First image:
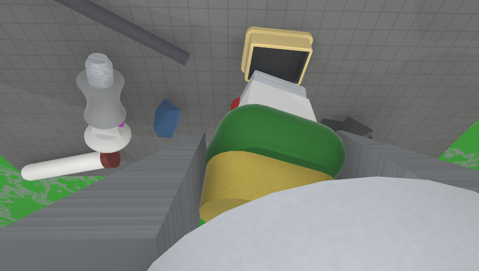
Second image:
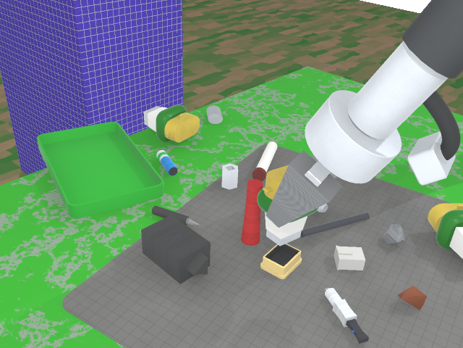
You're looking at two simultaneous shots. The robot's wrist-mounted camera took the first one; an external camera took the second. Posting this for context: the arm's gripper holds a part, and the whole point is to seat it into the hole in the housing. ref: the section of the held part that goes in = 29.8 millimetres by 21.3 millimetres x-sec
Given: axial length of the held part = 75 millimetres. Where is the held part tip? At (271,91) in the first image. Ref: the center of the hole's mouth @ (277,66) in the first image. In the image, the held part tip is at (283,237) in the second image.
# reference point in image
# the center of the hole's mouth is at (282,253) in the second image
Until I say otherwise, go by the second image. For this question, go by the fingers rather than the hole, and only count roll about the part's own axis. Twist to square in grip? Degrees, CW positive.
-20°
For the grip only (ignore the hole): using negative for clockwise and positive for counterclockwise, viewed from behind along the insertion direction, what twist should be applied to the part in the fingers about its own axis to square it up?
20°
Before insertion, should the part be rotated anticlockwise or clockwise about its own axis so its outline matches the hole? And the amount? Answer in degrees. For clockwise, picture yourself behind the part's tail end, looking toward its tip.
Anticlockwise, 14 deg
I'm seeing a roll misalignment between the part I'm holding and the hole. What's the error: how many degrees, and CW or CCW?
14° CW
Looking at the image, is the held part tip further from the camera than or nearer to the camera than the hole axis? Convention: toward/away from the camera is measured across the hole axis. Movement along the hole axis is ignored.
Further
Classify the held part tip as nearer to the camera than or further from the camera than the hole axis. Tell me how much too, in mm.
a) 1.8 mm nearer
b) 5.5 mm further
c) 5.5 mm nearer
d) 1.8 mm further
b
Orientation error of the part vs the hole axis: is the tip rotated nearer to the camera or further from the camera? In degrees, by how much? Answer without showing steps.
Nearer, 5 deg
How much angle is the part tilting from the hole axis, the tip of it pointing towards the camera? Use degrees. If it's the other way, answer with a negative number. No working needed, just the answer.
5
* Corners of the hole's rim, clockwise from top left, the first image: (255,48), (307,53), (296,82), (249,78)
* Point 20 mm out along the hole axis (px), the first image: (281,89)
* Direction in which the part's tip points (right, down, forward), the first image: [0.07, -0.79, 0.61]
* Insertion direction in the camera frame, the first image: [-0.02, -0.78, 0.63]
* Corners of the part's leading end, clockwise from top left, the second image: (266,236), (285,228), (299,237), (280,246)
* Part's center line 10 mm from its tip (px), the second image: (284,229)
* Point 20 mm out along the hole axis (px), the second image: (284,239)
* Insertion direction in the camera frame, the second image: [-0.05, 0.85, 0.53]
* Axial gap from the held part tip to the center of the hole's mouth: 17.9 mm
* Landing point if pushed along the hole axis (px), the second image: (281,250)
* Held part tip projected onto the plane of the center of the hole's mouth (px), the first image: (269,71)
